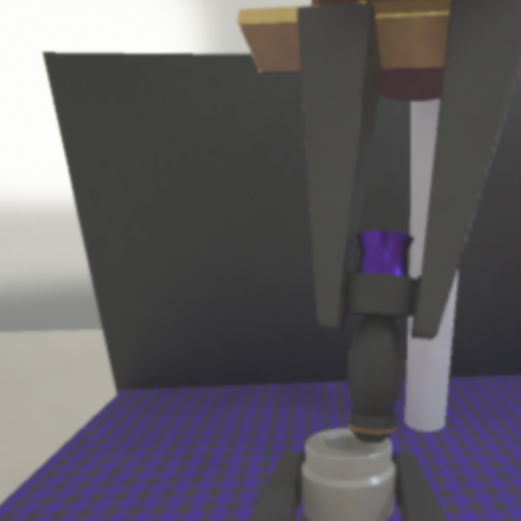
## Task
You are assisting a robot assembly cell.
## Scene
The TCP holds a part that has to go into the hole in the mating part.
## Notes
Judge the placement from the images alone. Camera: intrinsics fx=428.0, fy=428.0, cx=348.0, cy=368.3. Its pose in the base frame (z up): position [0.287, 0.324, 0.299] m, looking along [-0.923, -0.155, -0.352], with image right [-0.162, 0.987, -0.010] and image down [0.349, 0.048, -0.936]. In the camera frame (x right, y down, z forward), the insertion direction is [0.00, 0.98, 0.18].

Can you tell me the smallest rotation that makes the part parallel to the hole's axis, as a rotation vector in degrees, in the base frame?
[3, 6, 1]

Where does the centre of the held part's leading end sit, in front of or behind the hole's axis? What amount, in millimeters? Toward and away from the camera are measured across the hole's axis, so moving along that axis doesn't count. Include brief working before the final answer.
Tip at (370, 440), hole at (348, 441)
Gap along the axis ≈ 3.1 mm
Pushed straight in, it lands at (370, 449)
Its miss has a component of 7.0 px toward the viewer
Scale that way ≈ 1.06 px/mm
Offset = 7.0 / 1.06 = 6.6 mm
Answer: In front, 6.6 mm

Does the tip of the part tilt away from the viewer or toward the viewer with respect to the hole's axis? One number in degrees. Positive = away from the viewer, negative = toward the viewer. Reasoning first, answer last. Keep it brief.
If it were straight, the part would be seen about 70° from end-on
It's seen about 76° from end-on
Its tail end leans 76 - 70 = 6° away from the viewer, so its tip points toward the viewer
Answer: -6

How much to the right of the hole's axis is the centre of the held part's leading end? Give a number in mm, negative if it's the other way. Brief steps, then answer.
Tip at (370, 440), hole at (348, 441)
Gap along the axis ≈ 3.1 mm
Pushed straight in, it lands at (370, 449)
Its miss has a component of 22.3 px to the right
Scale that way ≈ 2.97 px/mm
Offset = 22.3 / 2.97 = 7.5 mm
Answer: 7.5

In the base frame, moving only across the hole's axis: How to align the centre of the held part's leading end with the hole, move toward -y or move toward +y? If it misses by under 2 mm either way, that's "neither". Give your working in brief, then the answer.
Move to the right ≈ -7.5 mm, along [-0.14, 0.99, -0.01]
Move away from the viewer ≈ 6.6 mm, along [-0.97, -0.13, -0.18]
y: -7.5 × 0.99 + 6.6 × -0.13 = -8.3 mm
Answer: -y

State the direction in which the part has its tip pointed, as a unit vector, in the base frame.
[0.28, -0.03, -0.96]

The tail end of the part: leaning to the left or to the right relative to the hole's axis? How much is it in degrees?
Right, 4°

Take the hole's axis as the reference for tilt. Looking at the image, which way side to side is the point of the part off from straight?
Left

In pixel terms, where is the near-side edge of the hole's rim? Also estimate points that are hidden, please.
(347, 449)

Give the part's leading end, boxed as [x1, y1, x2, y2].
[358, 437, 383, 443]

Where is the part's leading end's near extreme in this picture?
(371, 443)

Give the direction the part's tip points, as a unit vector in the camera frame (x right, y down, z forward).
[-0.07, 0.99, 0.09]

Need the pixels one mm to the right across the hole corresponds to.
2.9

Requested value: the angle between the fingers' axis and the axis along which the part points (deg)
13°

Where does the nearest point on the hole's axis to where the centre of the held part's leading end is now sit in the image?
(348, 433)

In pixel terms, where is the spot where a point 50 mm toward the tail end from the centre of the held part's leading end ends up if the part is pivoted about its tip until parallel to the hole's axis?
(372, 284)
